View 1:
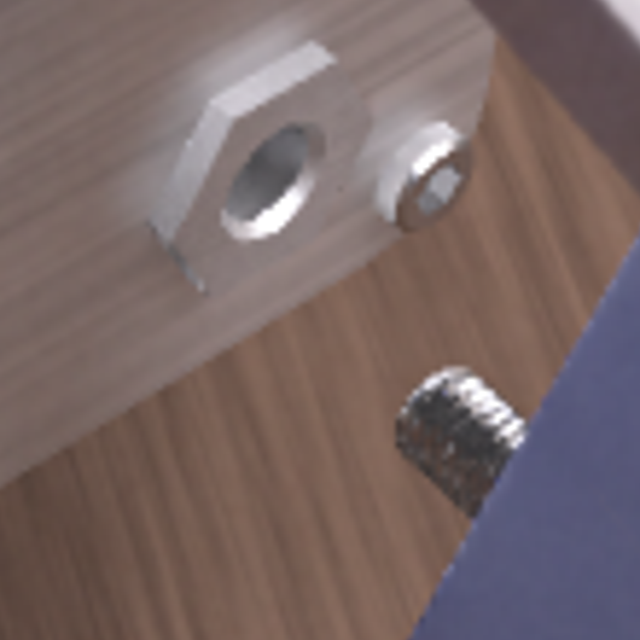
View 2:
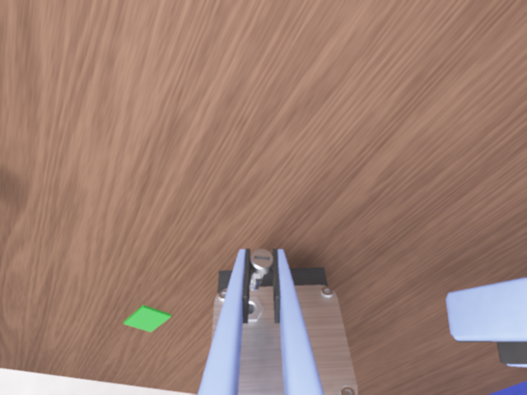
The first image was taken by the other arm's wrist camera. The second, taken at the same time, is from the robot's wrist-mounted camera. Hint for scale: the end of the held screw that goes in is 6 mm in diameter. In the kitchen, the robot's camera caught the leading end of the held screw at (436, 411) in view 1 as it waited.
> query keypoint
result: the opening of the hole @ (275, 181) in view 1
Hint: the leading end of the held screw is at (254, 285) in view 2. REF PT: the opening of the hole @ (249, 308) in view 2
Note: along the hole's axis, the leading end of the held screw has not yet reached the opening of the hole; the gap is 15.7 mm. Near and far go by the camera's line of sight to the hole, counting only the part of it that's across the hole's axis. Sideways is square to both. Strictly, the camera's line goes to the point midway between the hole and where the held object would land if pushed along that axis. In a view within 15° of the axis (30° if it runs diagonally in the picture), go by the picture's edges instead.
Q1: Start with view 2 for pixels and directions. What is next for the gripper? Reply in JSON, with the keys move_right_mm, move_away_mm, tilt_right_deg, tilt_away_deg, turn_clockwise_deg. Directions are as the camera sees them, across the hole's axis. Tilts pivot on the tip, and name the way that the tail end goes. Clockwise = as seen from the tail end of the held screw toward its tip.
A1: {"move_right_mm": -2.9, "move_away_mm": -3.7, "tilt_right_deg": -9, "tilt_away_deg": 5, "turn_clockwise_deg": 0}
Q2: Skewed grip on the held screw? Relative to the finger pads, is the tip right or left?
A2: Left
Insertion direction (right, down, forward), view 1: [-0.65, -0.53, 0.54]
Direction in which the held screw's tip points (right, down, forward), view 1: [-0.52, -0.53, 0.67]
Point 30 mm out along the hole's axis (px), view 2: (247, 276)
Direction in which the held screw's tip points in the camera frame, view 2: [-0.17, 0.67, 0.73]
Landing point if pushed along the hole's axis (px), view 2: (254, 301)
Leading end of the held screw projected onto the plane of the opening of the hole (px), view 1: (232, 253)
